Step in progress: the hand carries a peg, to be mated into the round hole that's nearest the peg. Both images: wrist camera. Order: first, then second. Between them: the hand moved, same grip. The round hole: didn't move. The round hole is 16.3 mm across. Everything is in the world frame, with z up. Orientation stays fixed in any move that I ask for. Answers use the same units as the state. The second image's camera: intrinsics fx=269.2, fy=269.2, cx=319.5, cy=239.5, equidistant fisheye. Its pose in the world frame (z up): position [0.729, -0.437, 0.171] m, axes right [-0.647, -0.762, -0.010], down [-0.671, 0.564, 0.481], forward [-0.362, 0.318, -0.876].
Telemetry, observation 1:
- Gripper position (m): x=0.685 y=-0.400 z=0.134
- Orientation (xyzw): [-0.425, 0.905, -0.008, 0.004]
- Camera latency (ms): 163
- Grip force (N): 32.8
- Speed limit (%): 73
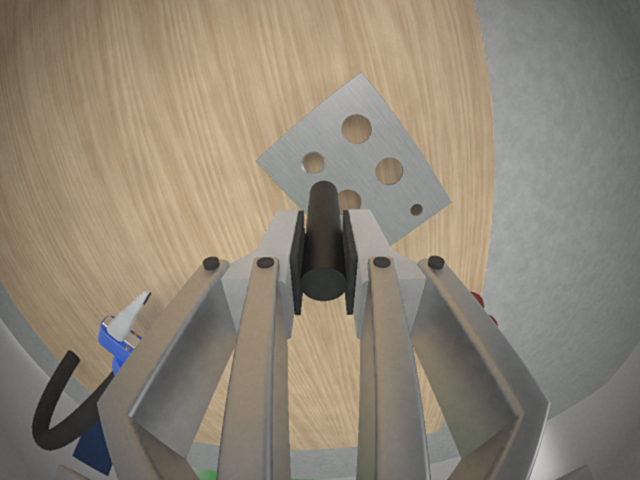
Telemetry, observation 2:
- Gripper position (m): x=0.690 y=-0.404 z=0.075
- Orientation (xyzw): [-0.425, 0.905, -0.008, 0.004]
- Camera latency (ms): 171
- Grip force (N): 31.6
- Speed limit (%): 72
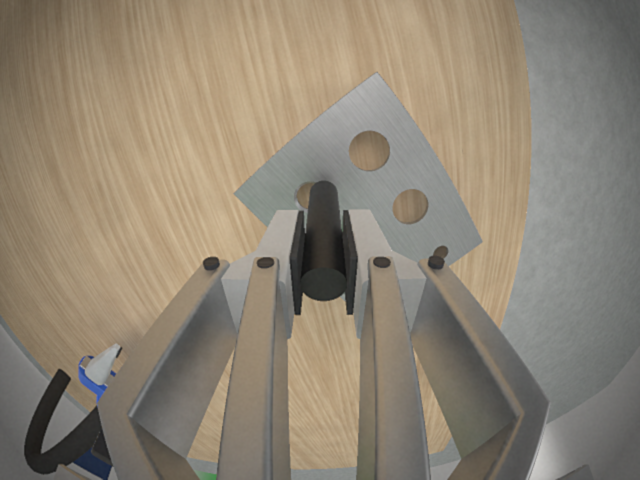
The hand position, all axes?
x=0.690 y=-0.404 z=0.075
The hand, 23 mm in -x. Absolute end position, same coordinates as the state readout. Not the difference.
x=0.667 y=-0.404 z=0.075
